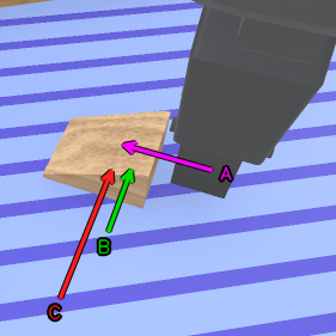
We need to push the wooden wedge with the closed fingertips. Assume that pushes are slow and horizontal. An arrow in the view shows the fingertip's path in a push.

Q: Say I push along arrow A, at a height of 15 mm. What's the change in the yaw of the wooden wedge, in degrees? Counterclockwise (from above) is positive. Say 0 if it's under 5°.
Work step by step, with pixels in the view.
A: The push goes from [210, 169] to [124, 145].
In the view, it goes mostly left.
The center of mass is at [118, 154]. Projected to the push's height, it's at [119, 144].
The push's line passes through the center of mass.
Pushing left, through the center of mass, slides it with almost no turn.
Answer: 0
